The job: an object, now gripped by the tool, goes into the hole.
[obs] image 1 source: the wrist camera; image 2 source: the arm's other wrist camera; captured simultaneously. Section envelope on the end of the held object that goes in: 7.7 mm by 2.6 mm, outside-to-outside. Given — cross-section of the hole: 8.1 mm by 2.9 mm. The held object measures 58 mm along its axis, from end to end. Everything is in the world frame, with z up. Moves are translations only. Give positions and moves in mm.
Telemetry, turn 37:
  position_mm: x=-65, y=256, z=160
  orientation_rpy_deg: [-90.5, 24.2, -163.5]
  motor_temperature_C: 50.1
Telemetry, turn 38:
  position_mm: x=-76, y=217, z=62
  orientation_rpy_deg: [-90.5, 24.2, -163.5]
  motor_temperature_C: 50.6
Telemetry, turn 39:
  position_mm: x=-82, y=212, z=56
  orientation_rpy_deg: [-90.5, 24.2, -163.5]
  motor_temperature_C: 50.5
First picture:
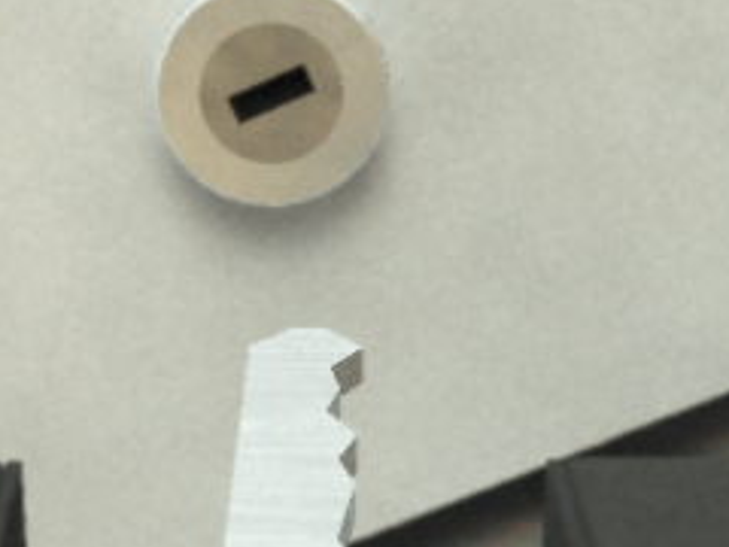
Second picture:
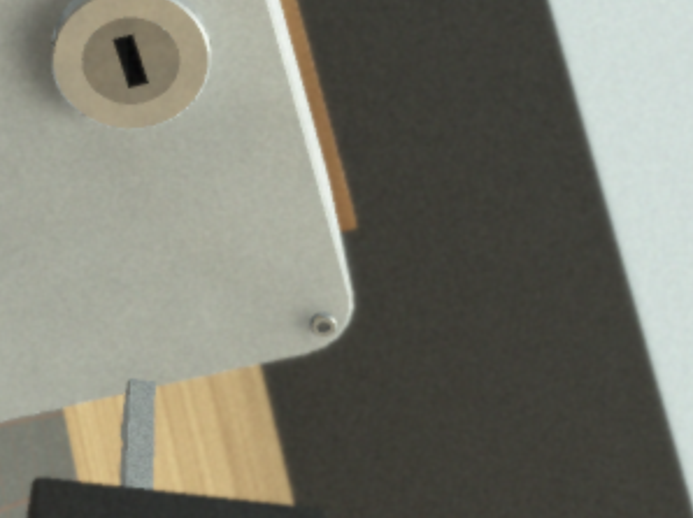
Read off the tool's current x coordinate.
-82 mm

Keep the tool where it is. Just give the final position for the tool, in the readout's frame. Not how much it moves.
x=-82, y=212, z=56

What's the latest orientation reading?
[-90.5, 24.2, -163.5]

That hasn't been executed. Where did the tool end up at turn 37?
x=-65, y=256, z=160
